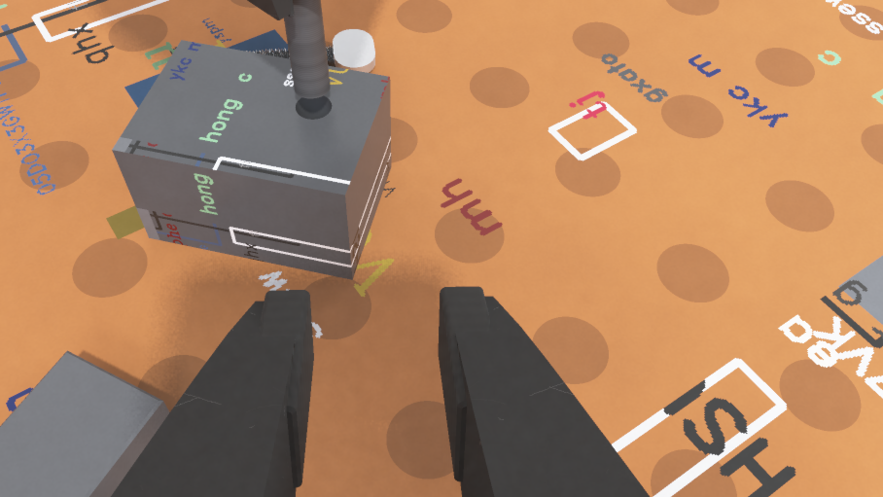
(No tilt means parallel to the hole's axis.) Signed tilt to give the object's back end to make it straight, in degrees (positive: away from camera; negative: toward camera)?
-9°
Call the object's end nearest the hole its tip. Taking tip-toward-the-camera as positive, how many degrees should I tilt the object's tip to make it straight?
-9 degrees
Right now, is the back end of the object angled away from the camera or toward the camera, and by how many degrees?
Away from the camera, 9 degrees
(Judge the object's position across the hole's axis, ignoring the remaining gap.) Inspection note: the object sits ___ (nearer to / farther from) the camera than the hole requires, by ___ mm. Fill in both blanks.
Farther from, 1.4 mm
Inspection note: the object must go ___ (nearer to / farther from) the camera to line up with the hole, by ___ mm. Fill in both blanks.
Nearer to, 1.4 mm
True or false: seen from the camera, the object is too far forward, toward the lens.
False
